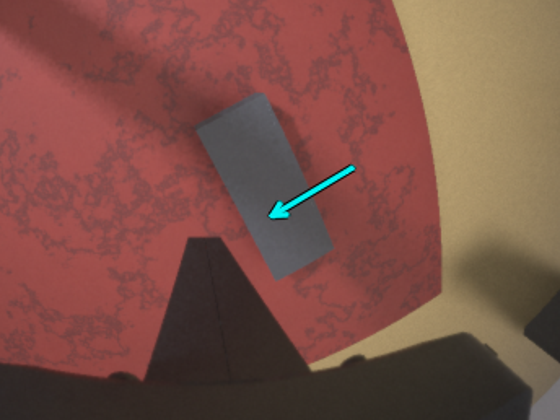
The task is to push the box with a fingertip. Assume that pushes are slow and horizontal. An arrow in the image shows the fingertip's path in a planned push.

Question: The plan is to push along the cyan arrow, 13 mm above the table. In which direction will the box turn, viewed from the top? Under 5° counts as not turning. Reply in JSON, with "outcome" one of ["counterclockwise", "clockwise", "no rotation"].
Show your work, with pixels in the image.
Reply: The push goes from (352, 167) to (272, 215).
In the image, it goes mostly left.
The center of mass is at (268, 190).
The push's line passes below the center of mass.
Pushing left, below the center of mass, turns it clockwise.
Answer: {"outcome": "clockwise"}
